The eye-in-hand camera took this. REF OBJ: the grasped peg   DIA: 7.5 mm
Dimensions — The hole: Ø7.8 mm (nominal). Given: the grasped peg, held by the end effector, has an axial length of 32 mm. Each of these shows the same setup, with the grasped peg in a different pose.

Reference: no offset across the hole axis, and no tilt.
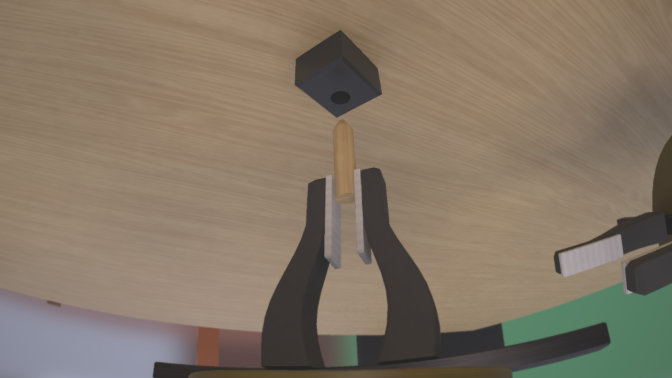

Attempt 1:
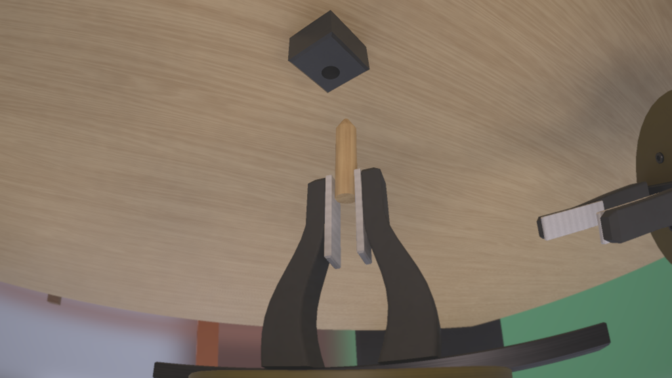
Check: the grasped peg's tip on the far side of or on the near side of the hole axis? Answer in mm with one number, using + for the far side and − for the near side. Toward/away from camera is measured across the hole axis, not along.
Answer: -0.9
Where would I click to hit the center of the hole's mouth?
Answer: [330, 72]
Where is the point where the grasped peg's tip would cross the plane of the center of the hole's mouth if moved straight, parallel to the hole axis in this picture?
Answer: [342, 70]

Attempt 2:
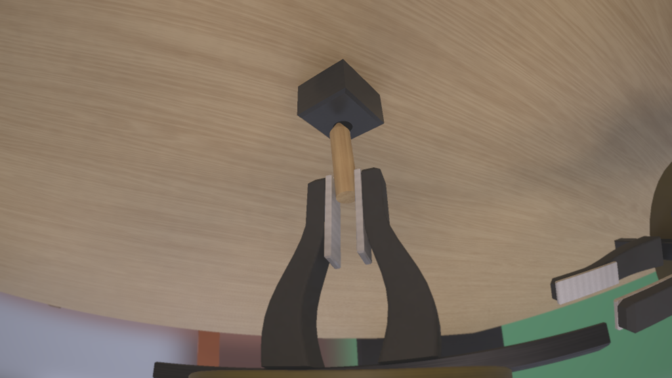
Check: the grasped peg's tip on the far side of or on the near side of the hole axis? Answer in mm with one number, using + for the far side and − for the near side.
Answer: -5.4
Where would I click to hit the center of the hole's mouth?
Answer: [342, 127]
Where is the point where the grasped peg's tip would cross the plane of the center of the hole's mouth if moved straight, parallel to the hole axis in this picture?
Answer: [338, 118]

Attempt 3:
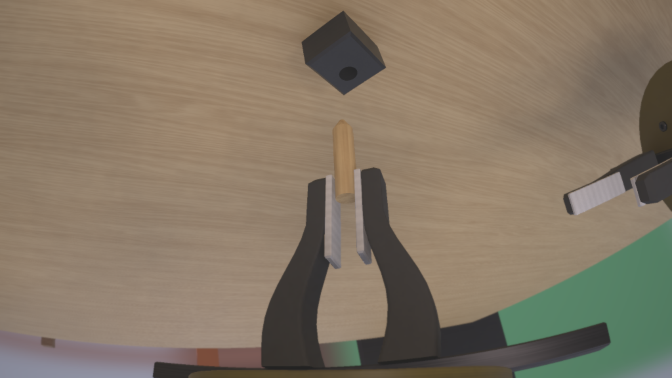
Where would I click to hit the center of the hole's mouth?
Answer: [348, 73]
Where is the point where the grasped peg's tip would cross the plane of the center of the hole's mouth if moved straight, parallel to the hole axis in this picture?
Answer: [331, 77]

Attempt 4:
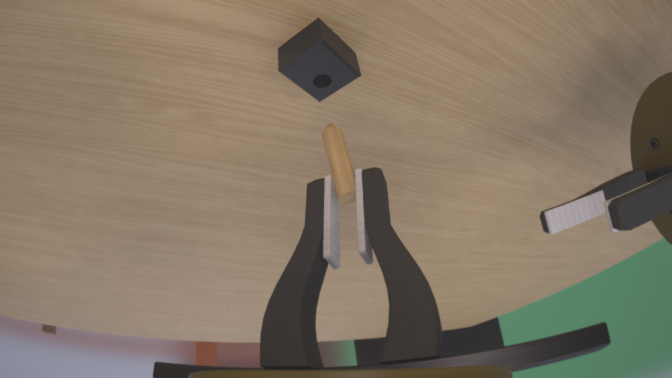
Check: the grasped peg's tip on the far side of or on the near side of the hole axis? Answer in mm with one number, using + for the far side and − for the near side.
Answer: 1.2
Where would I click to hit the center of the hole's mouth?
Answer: [322, 81]
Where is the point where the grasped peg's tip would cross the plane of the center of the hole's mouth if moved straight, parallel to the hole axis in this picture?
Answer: [323, 83]

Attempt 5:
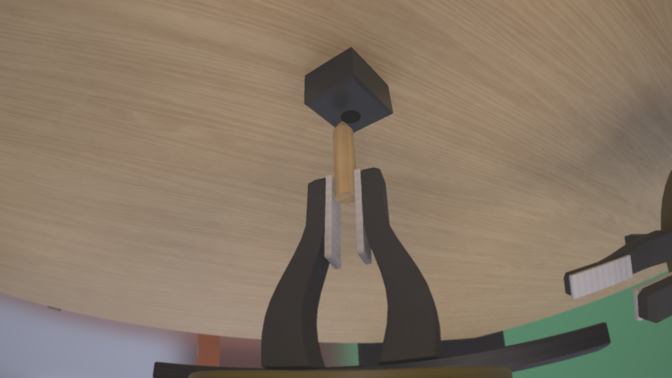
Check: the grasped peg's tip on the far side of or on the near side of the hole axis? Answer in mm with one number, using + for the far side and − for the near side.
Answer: -0.9
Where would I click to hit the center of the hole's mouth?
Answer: [350, 116]
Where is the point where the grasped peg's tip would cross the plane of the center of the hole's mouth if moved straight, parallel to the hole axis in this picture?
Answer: [341, 115]

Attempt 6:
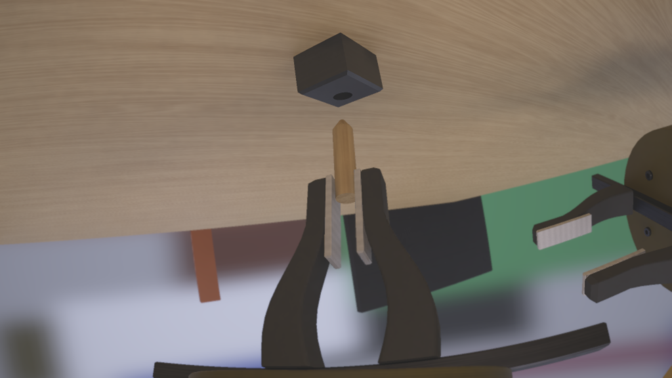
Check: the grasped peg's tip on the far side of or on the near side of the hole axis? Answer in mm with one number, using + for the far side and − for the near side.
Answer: -5.8
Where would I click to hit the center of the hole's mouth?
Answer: [342, 96]
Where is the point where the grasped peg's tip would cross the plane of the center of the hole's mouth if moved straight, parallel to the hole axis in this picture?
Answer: [337, 91]

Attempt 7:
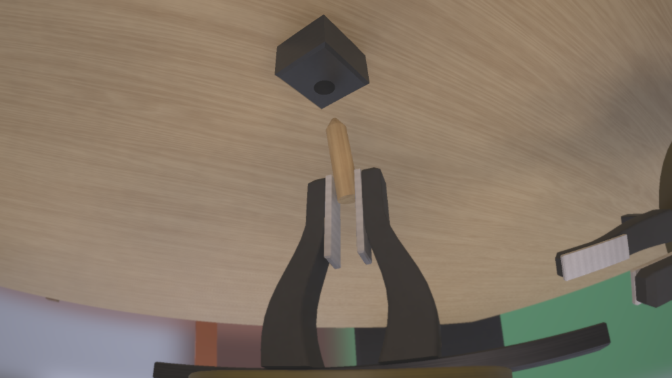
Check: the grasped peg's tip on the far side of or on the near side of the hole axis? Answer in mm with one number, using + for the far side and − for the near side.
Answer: 8.5
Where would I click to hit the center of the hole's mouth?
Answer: [324, 87]
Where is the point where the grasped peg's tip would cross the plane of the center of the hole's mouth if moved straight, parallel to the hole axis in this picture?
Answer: [333, 102]
